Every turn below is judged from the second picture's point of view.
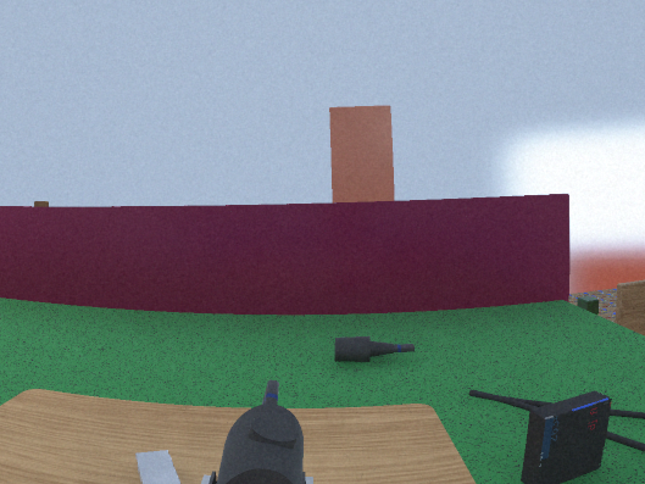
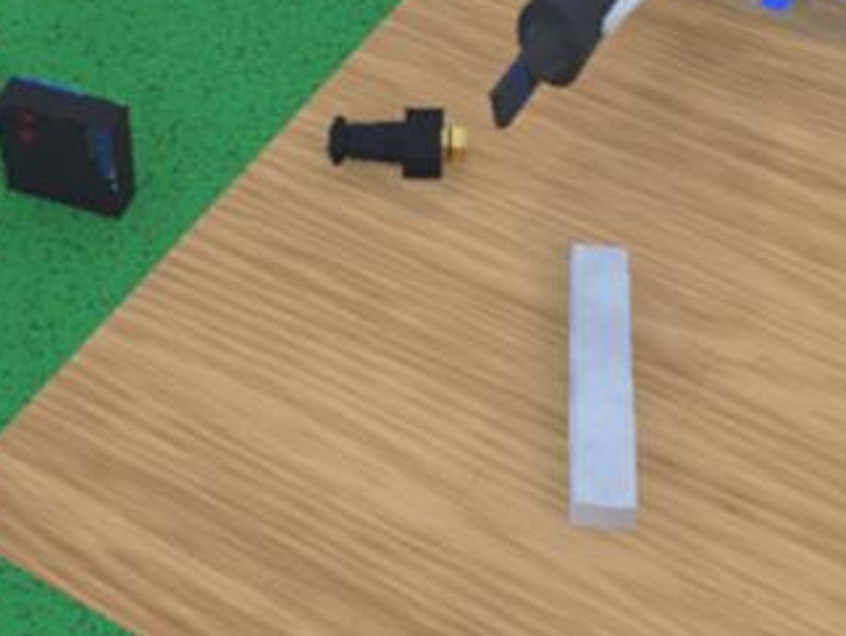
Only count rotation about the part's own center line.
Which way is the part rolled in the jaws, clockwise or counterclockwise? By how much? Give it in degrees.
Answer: 16 degrees counterclockwise
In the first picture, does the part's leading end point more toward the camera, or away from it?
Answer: away
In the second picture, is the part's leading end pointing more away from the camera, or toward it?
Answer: toward
